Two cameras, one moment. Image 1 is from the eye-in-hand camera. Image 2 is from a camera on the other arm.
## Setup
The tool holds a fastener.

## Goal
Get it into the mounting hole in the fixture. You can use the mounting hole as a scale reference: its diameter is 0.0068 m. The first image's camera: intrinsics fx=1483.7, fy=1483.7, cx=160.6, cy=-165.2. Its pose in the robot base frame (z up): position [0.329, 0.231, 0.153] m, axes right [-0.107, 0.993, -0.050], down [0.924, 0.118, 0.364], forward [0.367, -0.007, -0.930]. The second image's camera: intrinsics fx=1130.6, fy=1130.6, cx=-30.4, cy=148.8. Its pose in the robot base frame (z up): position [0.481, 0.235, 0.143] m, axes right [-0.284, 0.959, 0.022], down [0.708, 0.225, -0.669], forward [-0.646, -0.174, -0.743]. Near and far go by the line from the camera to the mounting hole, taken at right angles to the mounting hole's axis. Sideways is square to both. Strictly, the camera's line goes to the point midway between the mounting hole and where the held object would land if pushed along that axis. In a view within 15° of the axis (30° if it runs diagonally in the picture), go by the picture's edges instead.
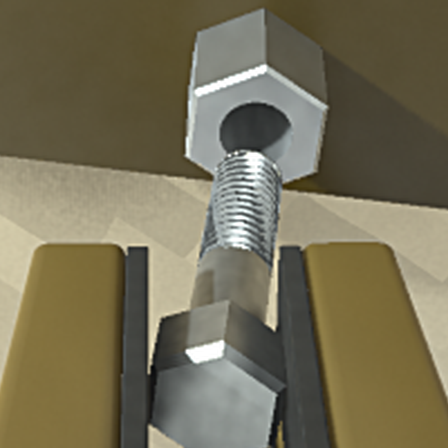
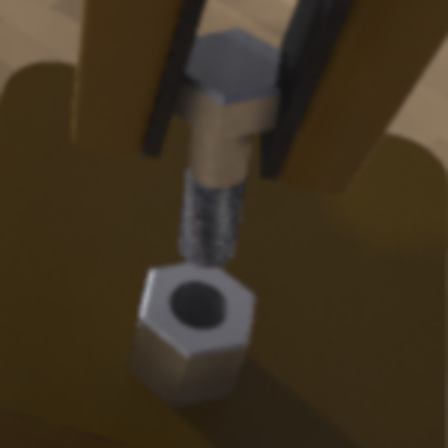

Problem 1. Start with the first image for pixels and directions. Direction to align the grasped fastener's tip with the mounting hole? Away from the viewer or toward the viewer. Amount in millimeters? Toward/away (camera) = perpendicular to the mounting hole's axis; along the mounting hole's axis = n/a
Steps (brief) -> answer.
The first image: tip at [248, 178], mounting hole at [255, 134]
The second image: tip at [206, 248], mounting hole at [198, 305]
Let g be the gap along the axis, d the offset away from the first image's camera, and s the offset to the right in the first image
s ≈ -0.7 mm
In the first image it looks 3.7 mm out along the axis: 0.54 g + 0.84 d = 3.7
In the second image it looks 6.1 mm out along the axis: 0.59 g - 0.79 d + 0.18 s = 6.1
Solving: g = 8.8 mm, d = -1.3 mm
Answer: Away, 1.3 mm
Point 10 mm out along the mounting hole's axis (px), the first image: [257, 198]
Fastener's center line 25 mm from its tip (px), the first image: [217, 381]
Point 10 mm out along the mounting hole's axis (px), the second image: [214, 252]
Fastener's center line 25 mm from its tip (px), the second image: [228, 82]
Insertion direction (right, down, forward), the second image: [-0.02, 0.67, 0.74]
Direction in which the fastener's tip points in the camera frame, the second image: [0.07, 0.68, 0.73]
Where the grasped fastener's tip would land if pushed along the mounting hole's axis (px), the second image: [193, 295]
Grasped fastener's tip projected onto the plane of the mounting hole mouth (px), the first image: [248, 122]
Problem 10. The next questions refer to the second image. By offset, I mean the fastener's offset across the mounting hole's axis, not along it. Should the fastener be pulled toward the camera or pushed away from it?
pulled
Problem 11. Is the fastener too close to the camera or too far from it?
Too far
